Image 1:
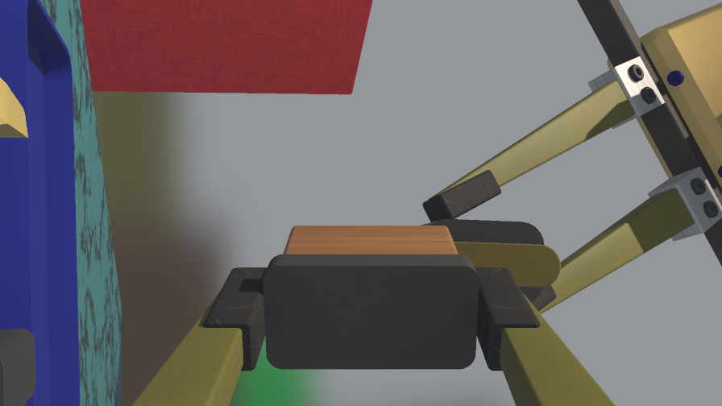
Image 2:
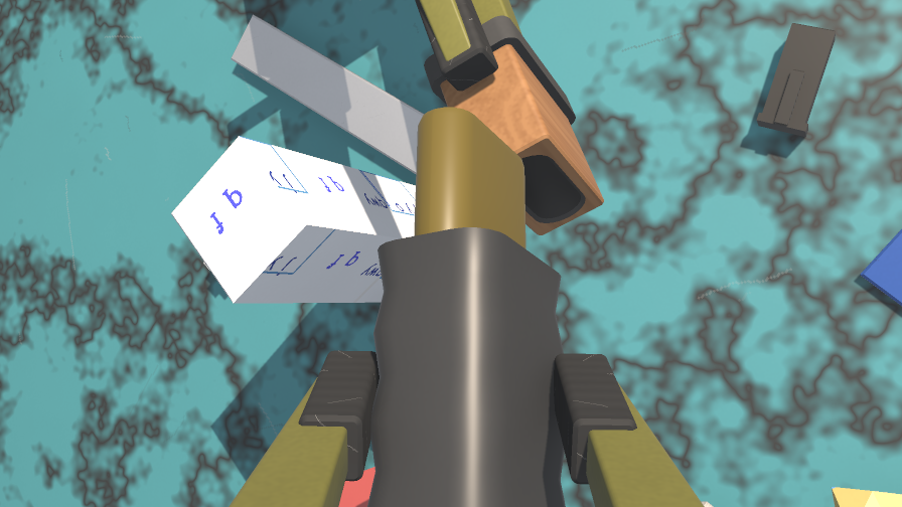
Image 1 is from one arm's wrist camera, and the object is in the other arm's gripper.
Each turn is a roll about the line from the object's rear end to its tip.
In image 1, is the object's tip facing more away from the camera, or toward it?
Toward

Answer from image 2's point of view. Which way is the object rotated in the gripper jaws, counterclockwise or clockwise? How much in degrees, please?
29° counterclockwise
